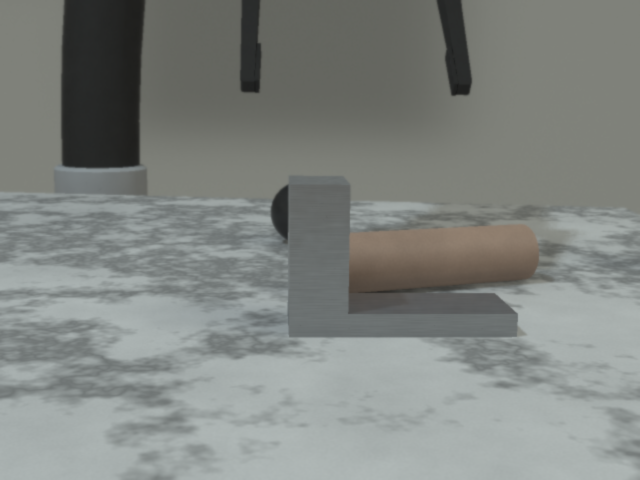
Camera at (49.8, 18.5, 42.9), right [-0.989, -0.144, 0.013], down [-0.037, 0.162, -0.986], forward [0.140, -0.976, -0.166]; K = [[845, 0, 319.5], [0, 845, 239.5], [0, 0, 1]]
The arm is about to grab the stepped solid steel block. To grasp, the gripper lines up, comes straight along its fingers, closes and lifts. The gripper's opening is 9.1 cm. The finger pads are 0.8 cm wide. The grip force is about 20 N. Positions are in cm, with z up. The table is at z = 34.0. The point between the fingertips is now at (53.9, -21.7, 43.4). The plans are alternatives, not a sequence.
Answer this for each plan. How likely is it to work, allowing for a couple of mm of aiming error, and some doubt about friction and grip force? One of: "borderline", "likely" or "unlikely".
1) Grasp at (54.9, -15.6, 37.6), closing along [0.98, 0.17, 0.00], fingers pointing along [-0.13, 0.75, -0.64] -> borderline
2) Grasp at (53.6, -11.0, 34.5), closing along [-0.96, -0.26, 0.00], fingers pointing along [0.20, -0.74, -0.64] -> unlikely
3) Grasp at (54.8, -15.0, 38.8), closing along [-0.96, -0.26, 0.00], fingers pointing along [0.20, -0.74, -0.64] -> likely
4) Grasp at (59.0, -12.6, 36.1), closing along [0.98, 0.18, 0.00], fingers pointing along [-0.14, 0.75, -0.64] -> unlikely
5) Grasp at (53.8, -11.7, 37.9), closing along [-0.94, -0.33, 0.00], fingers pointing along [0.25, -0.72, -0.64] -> unlikely
